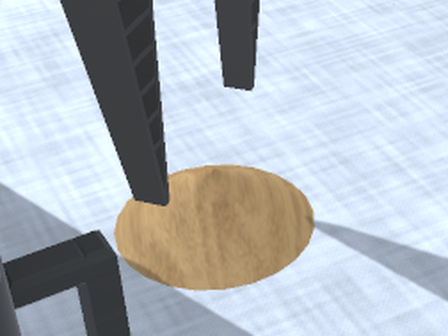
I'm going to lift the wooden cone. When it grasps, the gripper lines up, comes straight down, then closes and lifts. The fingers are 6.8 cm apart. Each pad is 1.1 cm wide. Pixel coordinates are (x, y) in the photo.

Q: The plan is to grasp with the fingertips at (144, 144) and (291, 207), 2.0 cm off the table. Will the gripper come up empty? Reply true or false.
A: true
